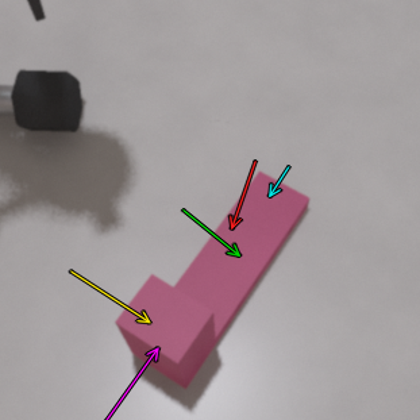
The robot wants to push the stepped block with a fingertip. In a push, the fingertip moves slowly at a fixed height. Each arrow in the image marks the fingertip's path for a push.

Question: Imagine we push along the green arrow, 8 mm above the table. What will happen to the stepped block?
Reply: It slides, and turns clockwise by about 20° (seen from above).

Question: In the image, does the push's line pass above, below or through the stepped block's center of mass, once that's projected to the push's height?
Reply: Above it

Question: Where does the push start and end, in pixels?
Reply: From [183, 210] to [239, 255]
